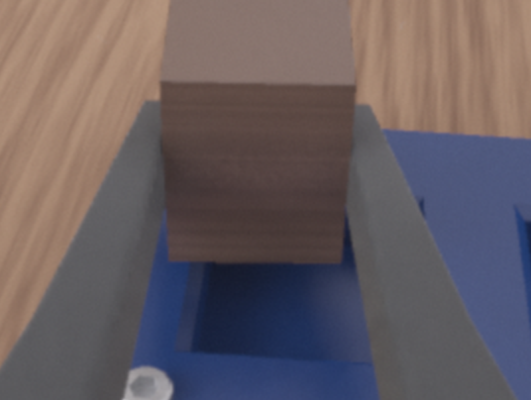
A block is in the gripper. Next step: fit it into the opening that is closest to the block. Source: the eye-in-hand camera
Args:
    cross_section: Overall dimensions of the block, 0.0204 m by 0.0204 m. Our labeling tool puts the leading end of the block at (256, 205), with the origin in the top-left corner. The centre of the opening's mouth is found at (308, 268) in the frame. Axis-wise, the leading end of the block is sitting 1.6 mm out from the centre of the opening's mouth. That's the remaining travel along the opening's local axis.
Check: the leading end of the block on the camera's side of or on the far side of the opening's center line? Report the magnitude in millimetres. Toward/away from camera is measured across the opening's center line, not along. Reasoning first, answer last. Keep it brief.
Lower end at (256, 205), opening at (308, 268)
Gap along the axis ≈ 1.6 mm
Pushed straight in, it lands at (256, 214)
Its miss has a component of 51.6 px away from the camera
Scale that way ≈ 5.65 px/mm
Offset = 51.6 / 5.65 = 9.1 mm
Answer: Far side, 9.1 mm
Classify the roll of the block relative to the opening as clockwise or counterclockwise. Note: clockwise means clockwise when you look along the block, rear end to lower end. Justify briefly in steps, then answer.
Across its lower end, its midline runs from (174, 203) to (337, 206)
Matched to the opening, that would run from (175, 199) to (337, 210)
So it's rolled about 4° counterclockwise
Answer: Counterclockwise
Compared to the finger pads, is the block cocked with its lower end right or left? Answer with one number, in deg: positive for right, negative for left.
0
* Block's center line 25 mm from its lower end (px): (259, 39)
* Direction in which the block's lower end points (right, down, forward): [-0.05, 0.76, 0.65]
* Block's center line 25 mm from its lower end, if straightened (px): (259, 39)
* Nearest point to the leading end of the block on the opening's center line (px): (309, 258)
